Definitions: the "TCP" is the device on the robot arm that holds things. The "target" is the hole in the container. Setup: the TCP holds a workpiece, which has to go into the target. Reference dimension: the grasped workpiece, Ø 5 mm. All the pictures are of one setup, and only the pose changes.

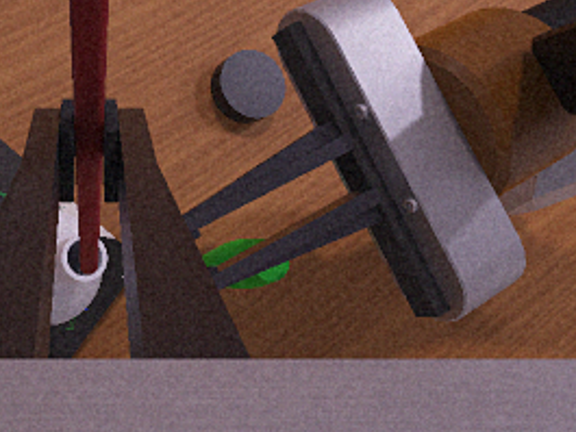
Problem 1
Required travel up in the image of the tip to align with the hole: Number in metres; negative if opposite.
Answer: 0.0034

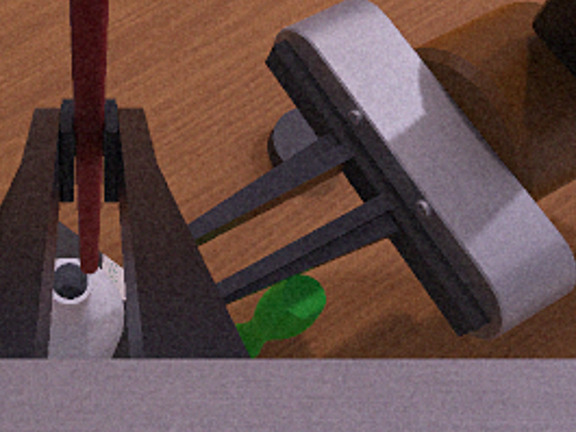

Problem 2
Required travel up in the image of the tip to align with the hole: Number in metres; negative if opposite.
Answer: 0.0007

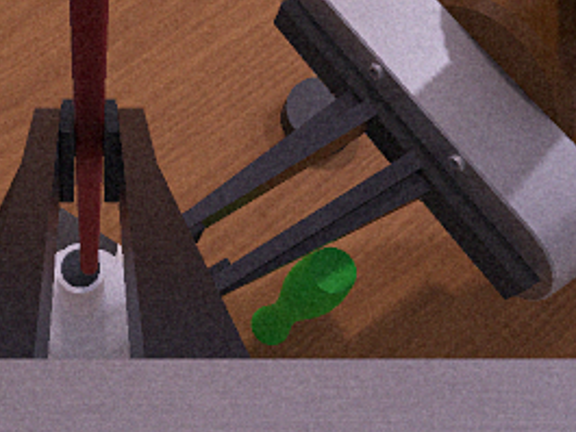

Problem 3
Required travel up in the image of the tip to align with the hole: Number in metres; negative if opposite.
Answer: -0.0001

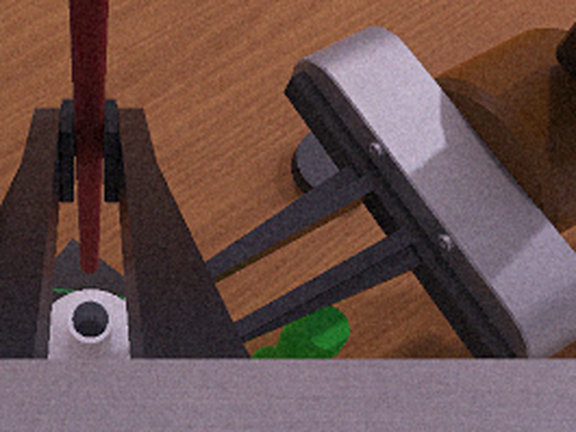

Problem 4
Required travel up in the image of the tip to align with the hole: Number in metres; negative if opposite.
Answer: -0.0096

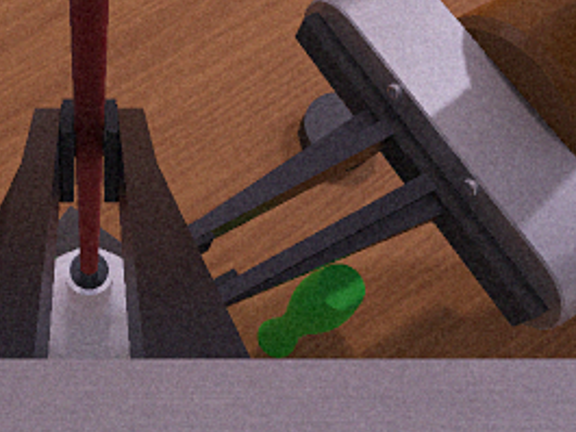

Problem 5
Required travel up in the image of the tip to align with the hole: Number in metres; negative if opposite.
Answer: 0.0000

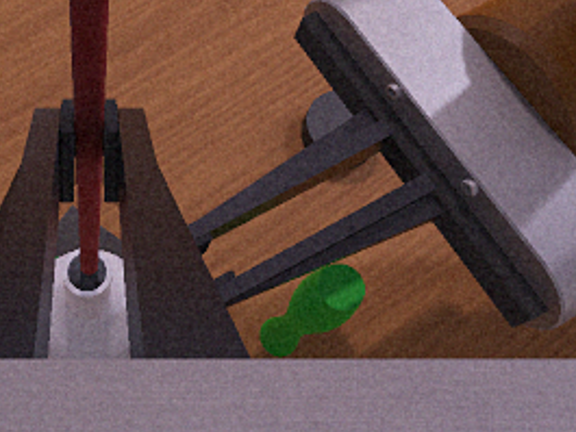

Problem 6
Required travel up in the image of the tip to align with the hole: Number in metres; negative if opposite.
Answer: -0.0004

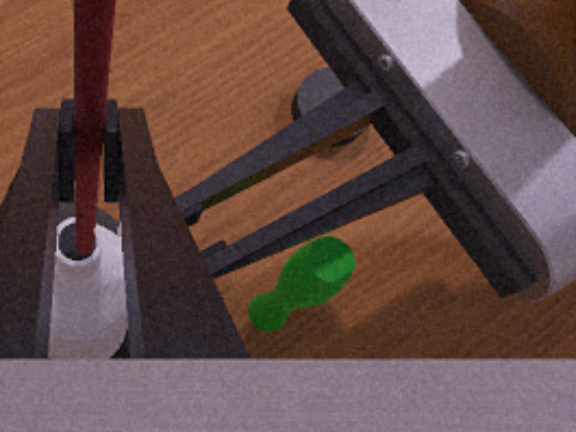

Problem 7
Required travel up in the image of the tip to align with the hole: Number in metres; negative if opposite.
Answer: 0.0014

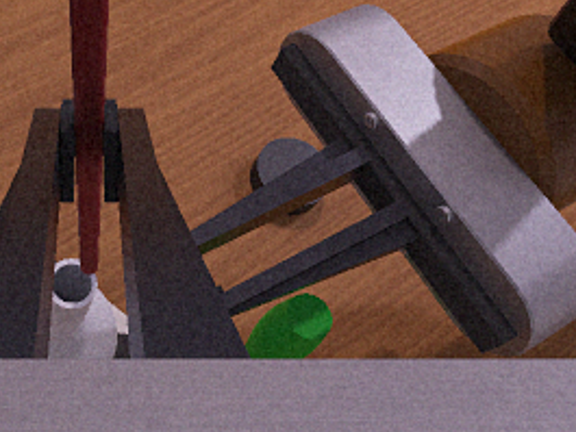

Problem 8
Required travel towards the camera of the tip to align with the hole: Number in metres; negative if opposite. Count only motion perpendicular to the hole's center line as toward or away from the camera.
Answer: 0.0061
